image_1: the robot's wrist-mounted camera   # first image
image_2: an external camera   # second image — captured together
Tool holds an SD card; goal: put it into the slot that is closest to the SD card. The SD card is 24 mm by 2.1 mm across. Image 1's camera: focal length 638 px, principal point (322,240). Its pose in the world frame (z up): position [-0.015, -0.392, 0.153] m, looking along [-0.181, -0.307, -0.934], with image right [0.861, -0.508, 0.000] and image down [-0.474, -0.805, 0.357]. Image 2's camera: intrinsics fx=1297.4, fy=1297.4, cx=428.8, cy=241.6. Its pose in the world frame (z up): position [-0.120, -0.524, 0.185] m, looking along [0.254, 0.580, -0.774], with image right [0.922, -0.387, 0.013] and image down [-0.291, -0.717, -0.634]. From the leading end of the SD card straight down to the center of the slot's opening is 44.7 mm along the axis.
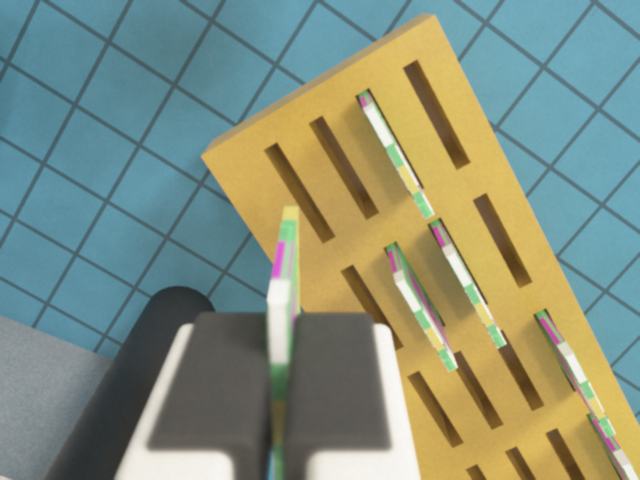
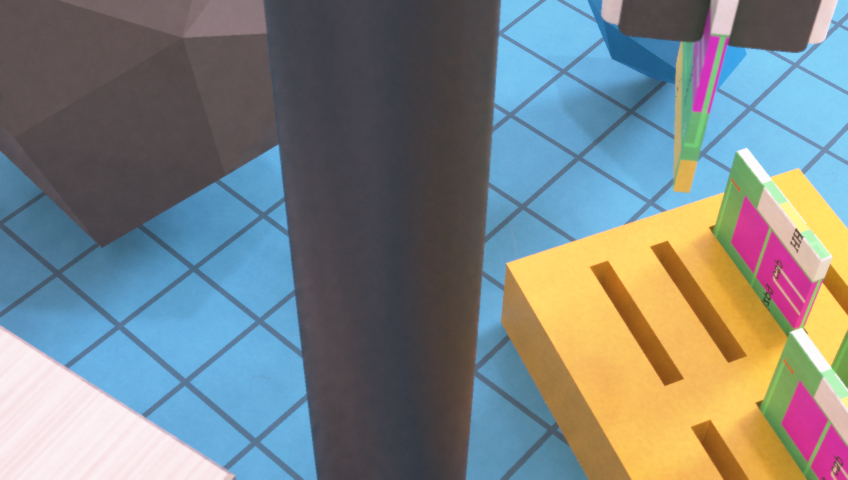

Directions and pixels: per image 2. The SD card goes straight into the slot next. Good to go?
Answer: No. Twist the SD card 31° anticlockwise, as seen from its tail end. Then slide it straight in.
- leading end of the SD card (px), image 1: (292,278)
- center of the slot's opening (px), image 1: (300,194)
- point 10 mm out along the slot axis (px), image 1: (299,208)
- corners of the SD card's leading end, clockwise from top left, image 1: (284,206), (298,206), (300,345), (287,345)
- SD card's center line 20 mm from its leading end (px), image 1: (285,343)
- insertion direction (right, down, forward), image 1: [0.00, -0.36, 0.93]
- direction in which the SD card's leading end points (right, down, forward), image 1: [0.00, -0.36, 0.93]
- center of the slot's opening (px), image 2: (635,320)
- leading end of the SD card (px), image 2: (682,126)
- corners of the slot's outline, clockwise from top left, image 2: (589,266), (608,260), (684,379), (664,386)
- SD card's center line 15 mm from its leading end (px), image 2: (701,42)
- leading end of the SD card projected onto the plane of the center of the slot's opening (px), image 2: (636,322)
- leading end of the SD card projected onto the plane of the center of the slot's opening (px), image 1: (301,195)
